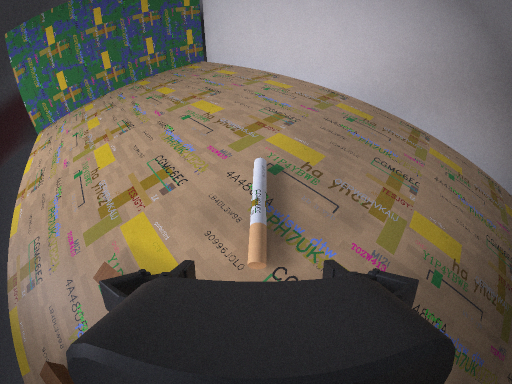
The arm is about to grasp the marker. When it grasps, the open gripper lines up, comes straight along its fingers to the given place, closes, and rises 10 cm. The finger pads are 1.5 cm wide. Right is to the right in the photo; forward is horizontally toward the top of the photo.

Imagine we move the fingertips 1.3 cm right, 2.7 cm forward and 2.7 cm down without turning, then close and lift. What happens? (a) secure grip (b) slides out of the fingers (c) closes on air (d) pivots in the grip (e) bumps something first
a
